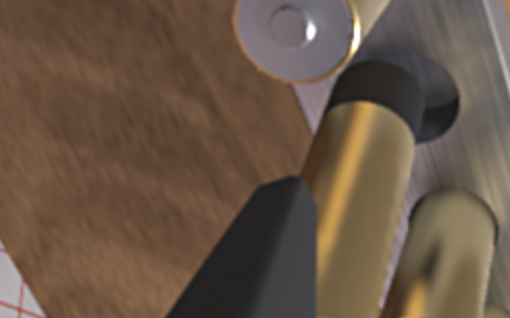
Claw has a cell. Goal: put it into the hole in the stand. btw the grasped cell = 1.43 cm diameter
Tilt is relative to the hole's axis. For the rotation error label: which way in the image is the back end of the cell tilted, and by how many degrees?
Right, 5.6°

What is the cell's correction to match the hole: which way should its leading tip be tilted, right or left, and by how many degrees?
Right, 5.6 degrees

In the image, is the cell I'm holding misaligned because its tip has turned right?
No

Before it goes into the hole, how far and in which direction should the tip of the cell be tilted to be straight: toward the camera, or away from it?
10.5° away from the camera

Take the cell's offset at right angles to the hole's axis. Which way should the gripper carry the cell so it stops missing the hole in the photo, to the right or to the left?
It should carry it to the right.

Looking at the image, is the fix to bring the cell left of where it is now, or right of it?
The fix is to bring it right.

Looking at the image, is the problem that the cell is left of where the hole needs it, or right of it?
It's left of it.
